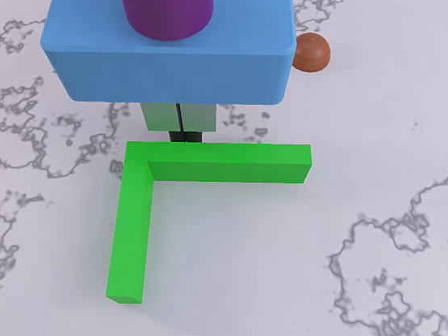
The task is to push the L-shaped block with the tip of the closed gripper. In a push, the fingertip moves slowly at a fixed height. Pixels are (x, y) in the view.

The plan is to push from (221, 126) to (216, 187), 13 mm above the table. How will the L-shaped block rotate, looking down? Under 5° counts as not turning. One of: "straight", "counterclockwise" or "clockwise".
clockwise
